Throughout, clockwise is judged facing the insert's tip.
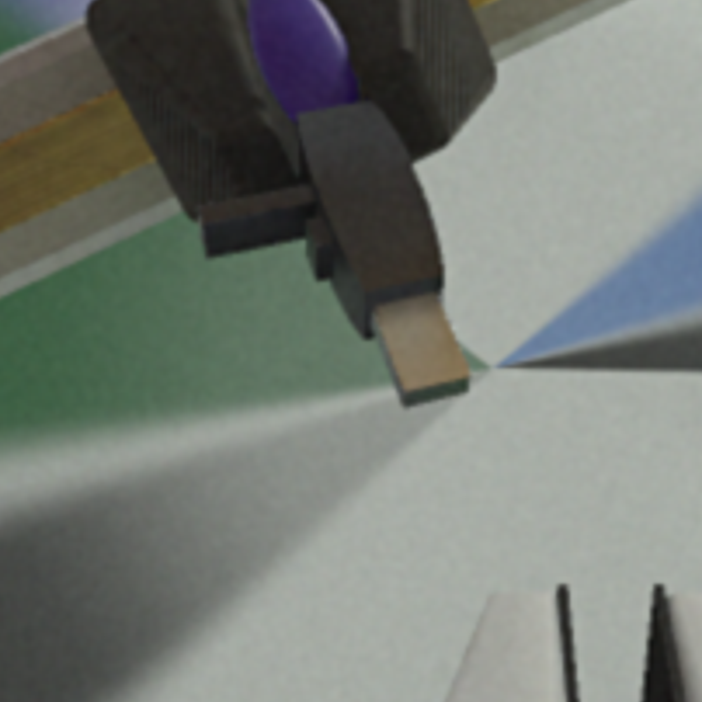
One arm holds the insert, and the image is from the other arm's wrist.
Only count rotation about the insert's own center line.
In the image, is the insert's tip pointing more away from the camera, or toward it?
Toward

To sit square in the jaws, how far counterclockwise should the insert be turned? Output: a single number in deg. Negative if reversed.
18
